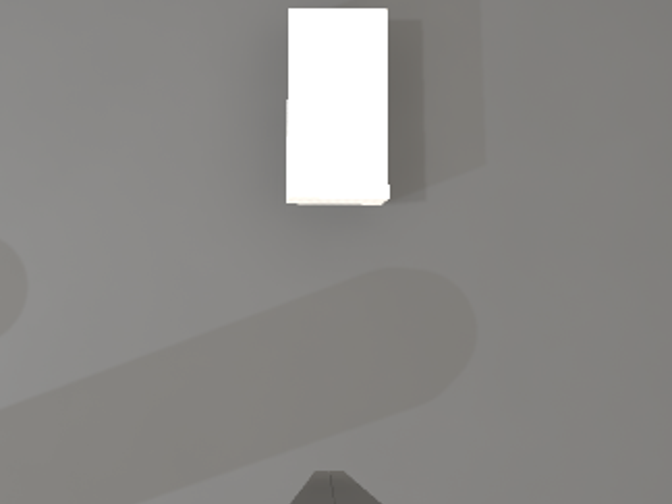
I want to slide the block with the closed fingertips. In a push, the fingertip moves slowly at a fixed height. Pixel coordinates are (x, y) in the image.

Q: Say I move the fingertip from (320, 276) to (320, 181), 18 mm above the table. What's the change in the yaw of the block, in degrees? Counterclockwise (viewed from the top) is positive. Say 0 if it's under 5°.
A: 0
